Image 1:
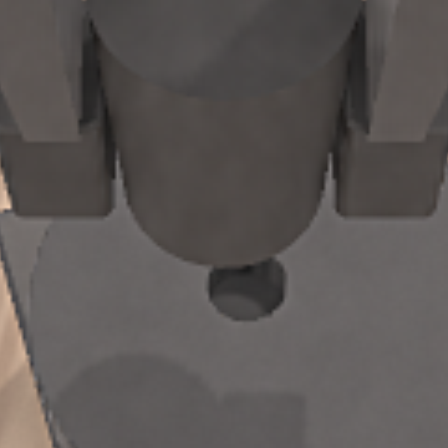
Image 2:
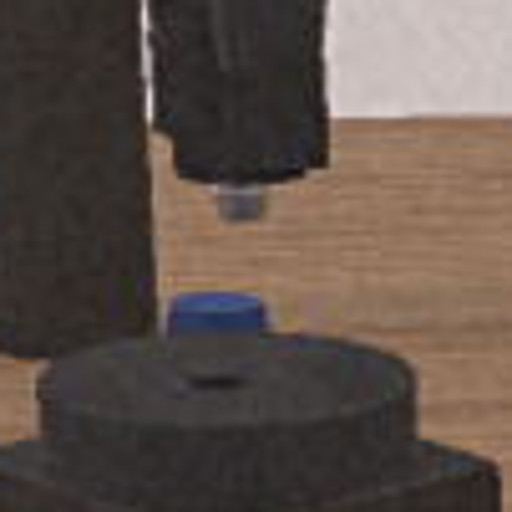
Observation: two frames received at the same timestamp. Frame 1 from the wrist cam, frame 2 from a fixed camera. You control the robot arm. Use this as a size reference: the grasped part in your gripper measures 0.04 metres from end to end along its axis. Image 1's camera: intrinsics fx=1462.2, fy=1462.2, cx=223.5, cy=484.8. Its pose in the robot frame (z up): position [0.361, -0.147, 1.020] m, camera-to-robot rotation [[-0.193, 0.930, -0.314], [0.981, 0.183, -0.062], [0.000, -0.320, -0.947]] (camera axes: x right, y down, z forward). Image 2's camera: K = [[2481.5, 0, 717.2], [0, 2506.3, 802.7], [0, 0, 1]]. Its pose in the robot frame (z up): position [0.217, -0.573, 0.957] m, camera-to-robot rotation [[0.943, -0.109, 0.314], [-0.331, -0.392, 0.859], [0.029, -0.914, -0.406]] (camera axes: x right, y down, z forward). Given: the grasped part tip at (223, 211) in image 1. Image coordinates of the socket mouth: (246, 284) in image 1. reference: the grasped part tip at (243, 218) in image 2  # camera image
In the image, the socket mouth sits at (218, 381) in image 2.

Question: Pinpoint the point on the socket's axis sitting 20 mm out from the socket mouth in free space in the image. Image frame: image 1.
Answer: (249, 206)
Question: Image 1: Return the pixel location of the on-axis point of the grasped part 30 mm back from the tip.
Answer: (223, 47)
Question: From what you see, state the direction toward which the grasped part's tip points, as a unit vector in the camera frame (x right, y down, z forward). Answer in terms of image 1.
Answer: [0.00, 0.32, 0.95]
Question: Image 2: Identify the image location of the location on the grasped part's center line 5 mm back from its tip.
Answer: (241, 187)
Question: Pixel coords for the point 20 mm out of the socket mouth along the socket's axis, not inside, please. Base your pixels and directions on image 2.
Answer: (212, 261)
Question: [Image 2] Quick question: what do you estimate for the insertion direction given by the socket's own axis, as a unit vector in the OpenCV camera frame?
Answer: [-0.03, 0.91, 0.41]
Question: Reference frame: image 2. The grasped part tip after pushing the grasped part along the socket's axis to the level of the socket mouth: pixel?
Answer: (250, 383)
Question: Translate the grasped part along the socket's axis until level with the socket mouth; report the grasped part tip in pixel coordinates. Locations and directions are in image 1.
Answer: (223, 316)
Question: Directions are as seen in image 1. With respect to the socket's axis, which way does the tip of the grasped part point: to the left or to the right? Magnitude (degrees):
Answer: 0°
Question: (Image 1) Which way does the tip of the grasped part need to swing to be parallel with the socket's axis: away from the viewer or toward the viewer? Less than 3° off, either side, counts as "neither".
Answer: neither
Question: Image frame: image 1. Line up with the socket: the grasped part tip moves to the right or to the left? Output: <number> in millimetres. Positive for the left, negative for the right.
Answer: -2.9
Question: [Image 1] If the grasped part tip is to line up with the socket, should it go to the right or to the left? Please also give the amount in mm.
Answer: right, 2.9 mm
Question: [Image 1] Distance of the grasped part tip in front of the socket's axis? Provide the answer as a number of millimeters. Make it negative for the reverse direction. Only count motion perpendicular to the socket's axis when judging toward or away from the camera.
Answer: 4.6
